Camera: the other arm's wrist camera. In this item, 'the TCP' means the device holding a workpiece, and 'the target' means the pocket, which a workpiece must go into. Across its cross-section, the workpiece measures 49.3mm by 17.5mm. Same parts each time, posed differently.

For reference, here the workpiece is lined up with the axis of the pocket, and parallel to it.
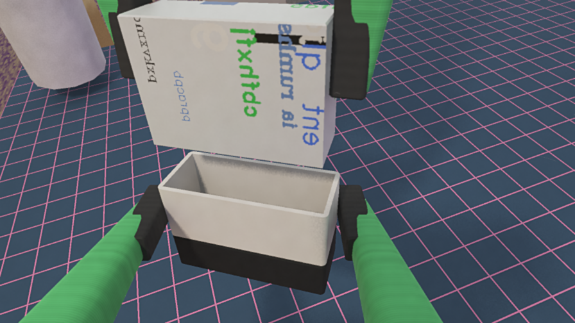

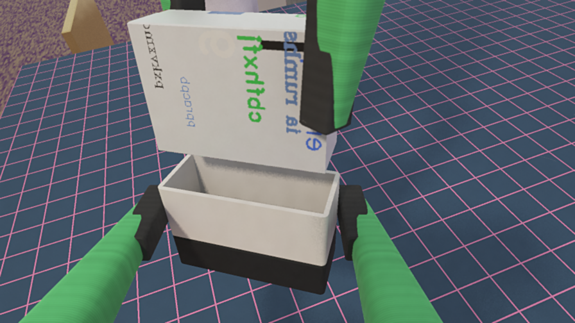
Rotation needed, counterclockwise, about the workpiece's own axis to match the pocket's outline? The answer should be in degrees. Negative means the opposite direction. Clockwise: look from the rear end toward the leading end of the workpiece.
0

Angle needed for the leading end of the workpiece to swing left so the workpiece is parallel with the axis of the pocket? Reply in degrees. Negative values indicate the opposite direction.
-1

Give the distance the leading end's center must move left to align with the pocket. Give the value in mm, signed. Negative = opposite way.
+0.7

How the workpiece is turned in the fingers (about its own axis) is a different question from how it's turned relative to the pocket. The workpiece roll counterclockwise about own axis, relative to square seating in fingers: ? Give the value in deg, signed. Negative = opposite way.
+29
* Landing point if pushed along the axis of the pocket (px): (252, 179)
